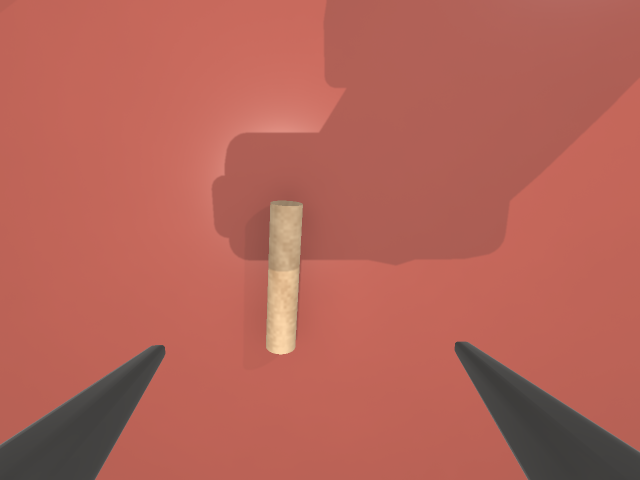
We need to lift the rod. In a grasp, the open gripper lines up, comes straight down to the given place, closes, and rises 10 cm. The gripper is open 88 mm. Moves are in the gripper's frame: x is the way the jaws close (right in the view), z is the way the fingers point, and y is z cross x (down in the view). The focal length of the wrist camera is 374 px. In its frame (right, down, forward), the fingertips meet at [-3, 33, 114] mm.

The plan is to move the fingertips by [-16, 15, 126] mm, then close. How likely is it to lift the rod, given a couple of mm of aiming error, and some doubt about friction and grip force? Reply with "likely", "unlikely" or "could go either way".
likely

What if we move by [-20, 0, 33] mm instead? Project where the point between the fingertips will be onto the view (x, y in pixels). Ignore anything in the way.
[259, 304]

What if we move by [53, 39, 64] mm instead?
[416, 348]

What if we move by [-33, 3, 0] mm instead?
[201, 357]

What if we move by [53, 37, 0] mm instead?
[471, 445]

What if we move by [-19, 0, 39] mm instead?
[262, 296]

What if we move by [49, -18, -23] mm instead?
[518, 329]

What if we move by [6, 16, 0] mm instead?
[330, 393]

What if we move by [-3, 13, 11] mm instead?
[302, 365]
